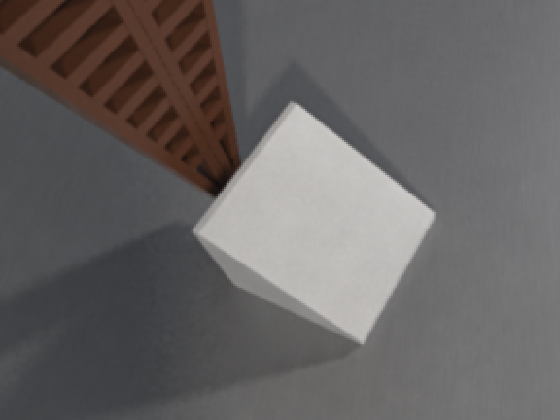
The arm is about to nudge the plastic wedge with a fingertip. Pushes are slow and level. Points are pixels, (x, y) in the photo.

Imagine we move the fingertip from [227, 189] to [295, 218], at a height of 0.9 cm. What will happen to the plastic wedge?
It slides along with almost no turn.
